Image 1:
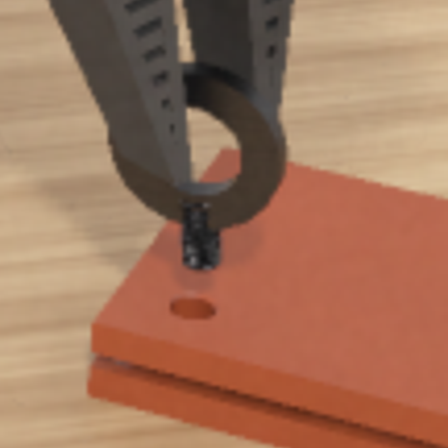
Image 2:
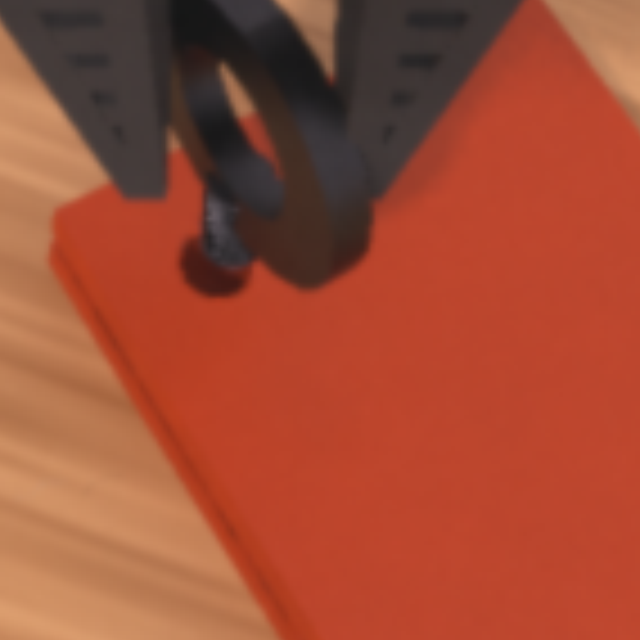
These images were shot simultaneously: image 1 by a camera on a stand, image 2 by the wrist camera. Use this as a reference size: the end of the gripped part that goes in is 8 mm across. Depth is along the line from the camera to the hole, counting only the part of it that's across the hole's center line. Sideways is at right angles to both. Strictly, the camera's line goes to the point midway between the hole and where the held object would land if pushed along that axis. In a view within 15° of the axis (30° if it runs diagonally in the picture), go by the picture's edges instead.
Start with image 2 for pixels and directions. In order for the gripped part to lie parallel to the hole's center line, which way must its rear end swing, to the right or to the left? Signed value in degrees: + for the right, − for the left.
7
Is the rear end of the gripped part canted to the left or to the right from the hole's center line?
Left
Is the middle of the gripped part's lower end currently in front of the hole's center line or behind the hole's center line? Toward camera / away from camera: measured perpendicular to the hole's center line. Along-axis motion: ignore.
In front
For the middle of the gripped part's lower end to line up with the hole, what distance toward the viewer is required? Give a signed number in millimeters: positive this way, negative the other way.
-2
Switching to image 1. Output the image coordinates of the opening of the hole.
[192, 306]
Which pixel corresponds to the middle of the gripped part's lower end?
[202, 261]
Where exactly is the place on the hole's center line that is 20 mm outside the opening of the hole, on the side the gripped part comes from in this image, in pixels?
[200, 220]
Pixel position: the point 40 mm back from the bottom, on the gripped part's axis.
[195, 84]
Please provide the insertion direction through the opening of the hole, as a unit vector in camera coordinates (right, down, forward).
[-0.01, 0.85, 0.53]
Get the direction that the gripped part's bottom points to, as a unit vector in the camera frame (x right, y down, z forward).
[0.10, 0.83, 0.55]
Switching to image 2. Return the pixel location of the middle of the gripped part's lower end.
[233, 238]
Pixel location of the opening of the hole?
[217, 262]
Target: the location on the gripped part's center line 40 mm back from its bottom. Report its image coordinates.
[262, 46]
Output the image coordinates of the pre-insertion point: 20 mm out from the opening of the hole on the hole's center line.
[247, 195]
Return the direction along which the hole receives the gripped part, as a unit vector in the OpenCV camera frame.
[-0.18, 0.33, 0.92]
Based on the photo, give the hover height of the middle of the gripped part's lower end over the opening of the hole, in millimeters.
11 mm
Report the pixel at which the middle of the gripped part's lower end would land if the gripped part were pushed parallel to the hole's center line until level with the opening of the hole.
[217, 274]
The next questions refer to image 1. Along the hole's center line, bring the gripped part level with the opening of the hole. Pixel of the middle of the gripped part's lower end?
[197, 310]
